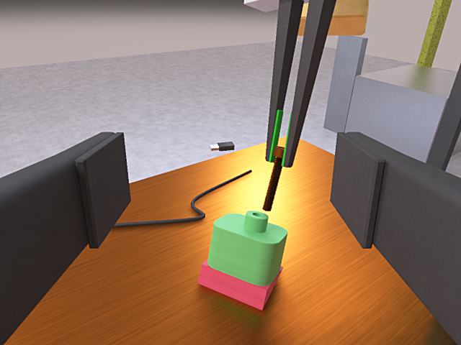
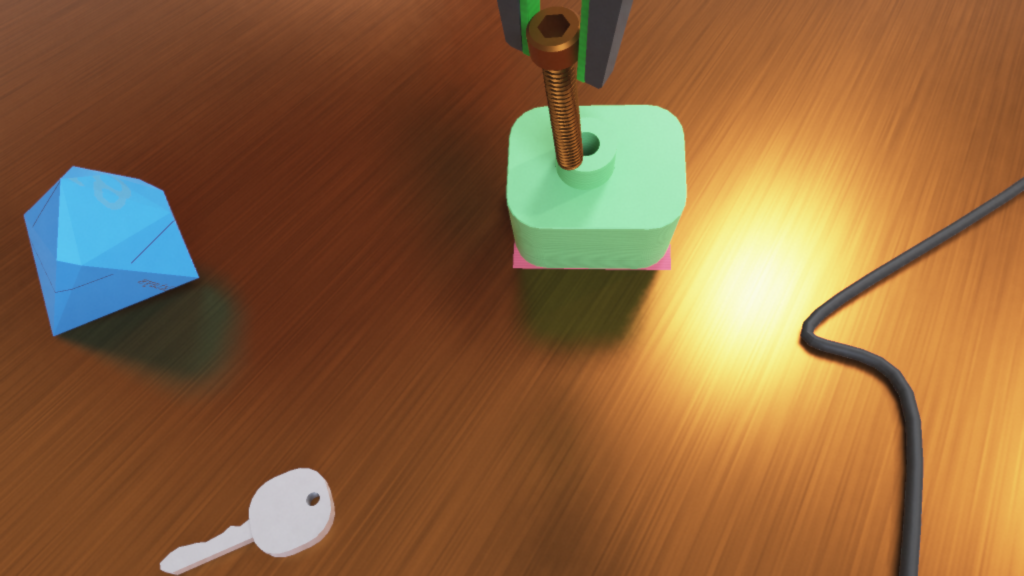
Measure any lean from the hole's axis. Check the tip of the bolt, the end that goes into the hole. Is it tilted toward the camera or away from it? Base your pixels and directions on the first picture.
Away from it

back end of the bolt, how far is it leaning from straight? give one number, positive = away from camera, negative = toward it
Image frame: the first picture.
-3.1°

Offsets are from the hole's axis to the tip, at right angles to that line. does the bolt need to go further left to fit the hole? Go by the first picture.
yes

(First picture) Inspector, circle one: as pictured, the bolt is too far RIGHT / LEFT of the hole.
Right

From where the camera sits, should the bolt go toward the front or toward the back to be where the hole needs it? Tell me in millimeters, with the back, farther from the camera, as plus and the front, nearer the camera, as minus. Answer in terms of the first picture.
-5.7 mm

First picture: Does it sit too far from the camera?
Yes.

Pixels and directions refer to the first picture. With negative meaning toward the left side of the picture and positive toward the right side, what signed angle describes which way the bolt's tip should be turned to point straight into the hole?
+3.2°
